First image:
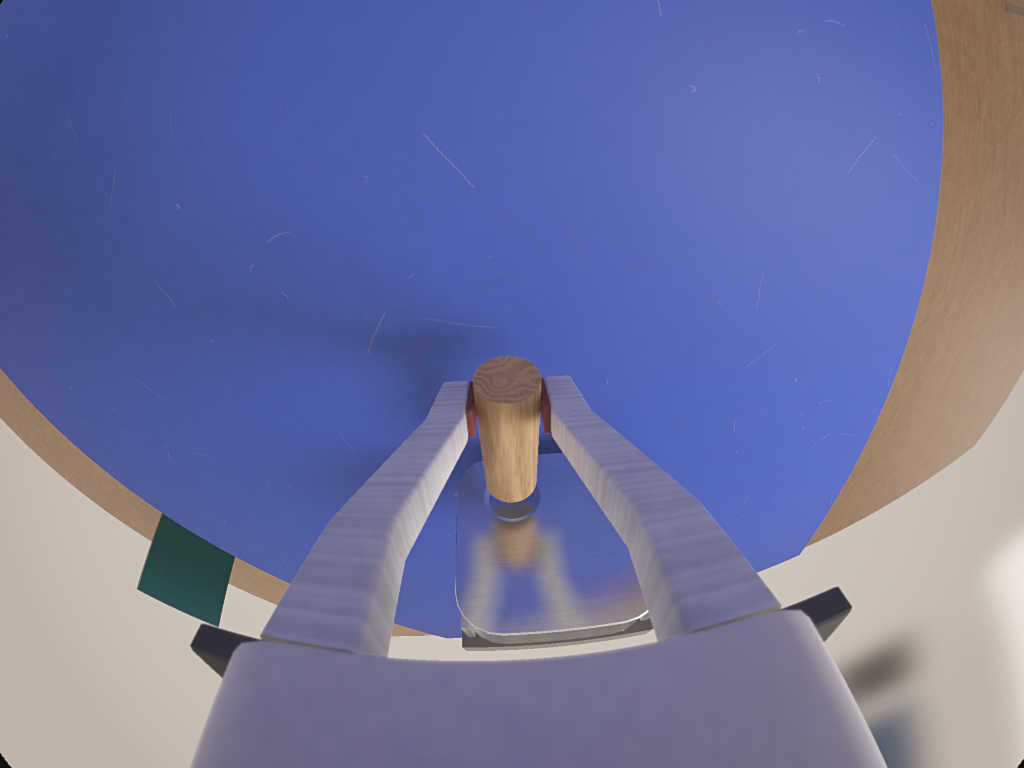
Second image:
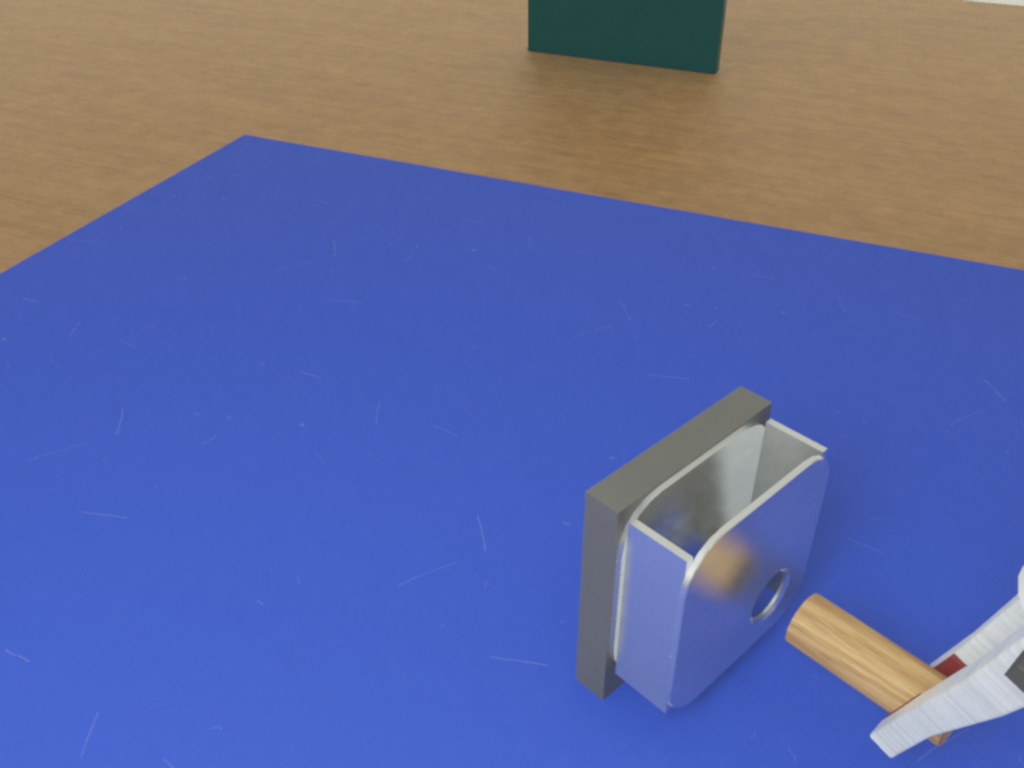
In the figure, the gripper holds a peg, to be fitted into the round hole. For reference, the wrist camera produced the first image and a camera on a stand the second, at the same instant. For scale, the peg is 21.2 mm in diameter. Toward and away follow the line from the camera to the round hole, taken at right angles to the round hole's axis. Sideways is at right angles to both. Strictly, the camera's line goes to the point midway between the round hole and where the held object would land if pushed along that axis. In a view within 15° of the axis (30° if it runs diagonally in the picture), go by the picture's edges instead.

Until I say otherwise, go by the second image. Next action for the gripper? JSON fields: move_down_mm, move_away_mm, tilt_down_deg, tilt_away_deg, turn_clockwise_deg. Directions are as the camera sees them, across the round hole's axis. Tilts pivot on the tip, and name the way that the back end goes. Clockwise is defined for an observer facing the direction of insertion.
{"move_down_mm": 0.0, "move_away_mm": -0.1, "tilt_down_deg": -1, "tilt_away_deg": 0, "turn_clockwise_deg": 0}
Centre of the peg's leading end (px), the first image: [511, 480]
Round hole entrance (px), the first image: [512, 496]
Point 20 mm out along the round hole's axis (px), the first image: [510, 472]
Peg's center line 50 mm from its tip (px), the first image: [507, 398]
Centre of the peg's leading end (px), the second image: [802, 617]
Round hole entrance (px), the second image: [770, 596]
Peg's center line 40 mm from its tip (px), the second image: [902, 684]
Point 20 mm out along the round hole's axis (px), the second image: [816, 627]
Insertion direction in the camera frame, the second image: [-0.68, -0.42, 0.59]
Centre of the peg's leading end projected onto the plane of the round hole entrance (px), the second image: [770, 596]
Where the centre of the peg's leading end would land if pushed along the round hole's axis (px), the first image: [512, 496]

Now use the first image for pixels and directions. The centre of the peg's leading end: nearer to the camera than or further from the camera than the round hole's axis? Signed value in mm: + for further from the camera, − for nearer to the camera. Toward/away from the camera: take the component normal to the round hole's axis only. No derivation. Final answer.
0.0

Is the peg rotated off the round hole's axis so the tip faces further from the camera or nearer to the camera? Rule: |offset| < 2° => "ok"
ok
